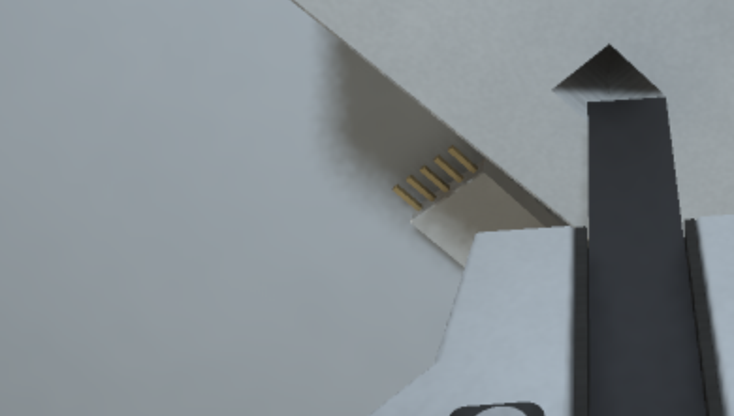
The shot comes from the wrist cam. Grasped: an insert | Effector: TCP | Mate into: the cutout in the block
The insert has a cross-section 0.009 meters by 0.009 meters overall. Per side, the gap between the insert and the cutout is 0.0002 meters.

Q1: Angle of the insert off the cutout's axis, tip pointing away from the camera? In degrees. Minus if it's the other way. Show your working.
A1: If it were straight, the insert would be seen about 35° from end-on
It's seen about 33° from end-on
Its tail end leans 35 - 33 = 2° towards the camera, so its tip points away from the camera
So: 2
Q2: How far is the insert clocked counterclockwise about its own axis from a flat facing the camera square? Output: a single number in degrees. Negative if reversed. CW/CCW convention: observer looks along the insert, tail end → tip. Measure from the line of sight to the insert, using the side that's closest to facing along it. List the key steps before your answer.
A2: Across its tip, its midline runs from [590, 134] to [667, 129]
Square to the camera, that would run from [590, 134] to [667, 129]
So it's rolled about 0°
So: 0
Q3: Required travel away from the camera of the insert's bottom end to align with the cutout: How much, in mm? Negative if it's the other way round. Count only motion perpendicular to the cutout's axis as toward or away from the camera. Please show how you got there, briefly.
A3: Tip at [629, 132], cutout at [607, 92]
Gap along the axis ≈ 3.9 mm
Pushed straight in, it lands at [629, 113]
Its miss has a component of 20.8 px away from the camera
Scale that way ≈ 6.97 px/mm
Offset = 20.8 / 6.97 = 3.0 mm
So: -3.0
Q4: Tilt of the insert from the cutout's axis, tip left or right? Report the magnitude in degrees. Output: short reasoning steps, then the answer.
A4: Tip at [629, 132]
30 mm back along its center line: [640, 304]
If it were straight, that would be at [626, 314]
The difference has a component of 14.0 px right
At about 10.57 px/mm, that's 14.0 / 10.57 = 1.3 mm
Its tail end leans asin(1.3 / 30) = 2° that way, so its tip points left
So: Left, 2 deg
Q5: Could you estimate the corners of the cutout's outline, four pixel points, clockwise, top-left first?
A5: [551, 90], [609, 43], [664, 94], [606, 138]
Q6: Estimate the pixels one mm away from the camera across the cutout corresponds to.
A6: 7.1
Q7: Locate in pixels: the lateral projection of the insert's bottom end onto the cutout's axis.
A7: [607, 110]
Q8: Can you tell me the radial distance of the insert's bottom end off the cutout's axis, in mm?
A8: 4.0 mm
